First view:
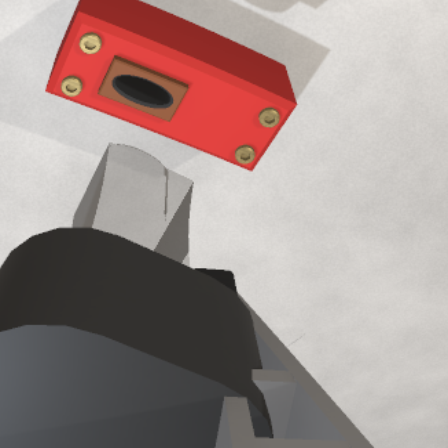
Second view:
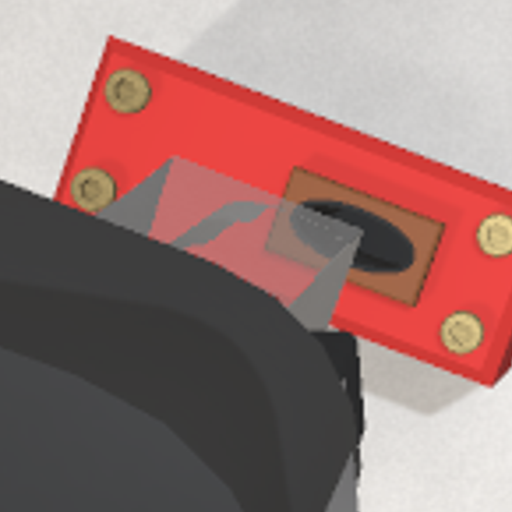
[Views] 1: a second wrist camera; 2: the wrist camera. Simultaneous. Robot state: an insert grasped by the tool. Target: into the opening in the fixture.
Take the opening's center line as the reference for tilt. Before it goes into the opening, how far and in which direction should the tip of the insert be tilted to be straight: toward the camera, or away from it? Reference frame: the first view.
12.4° toward the camera
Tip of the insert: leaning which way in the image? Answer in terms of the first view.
Right
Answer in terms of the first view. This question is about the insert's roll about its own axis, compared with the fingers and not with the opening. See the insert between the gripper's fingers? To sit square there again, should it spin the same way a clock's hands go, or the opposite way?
It should spin the opposite way to a clock's hands, by 22.5°.
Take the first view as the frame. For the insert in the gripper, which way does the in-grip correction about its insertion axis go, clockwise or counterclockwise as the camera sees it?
counterclockwise
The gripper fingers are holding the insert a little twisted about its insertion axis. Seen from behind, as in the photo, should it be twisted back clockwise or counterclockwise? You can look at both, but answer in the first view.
Counterclockwise
